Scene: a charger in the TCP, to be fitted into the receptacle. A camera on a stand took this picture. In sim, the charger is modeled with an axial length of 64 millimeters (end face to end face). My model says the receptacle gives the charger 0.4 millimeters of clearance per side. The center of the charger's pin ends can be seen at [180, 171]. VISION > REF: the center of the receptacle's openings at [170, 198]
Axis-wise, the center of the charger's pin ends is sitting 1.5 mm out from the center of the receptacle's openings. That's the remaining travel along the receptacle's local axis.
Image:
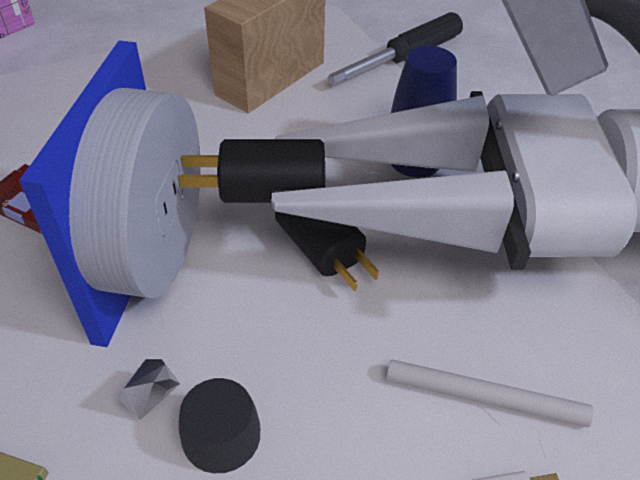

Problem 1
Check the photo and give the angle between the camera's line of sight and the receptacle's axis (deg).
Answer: 71°
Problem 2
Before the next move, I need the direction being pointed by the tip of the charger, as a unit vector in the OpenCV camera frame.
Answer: [-1.00, 0.01, -0.03]
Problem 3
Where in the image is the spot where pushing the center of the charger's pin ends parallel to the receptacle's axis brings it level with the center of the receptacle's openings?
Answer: [176, 170]
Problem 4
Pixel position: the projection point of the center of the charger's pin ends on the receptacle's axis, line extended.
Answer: [173, 198]
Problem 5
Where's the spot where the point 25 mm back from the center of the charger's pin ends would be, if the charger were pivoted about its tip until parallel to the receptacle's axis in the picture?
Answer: [234, 178]
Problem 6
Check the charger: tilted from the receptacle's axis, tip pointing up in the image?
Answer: No
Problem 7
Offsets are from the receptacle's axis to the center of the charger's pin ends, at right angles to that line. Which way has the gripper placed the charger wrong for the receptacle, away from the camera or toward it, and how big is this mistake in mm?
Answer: Away from the camera, 5 mm.
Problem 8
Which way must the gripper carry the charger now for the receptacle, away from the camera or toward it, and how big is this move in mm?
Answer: Toward the camera, 5 mm.
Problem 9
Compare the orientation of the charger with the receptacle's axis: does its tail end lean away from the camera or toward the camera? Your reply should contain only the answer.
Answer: Away
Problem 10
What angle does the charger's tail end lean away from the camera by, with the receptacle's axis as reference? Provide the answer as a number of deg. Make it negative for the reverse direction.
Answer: 8
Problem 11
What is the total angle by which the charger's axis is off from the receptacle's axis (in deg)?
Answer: 11°
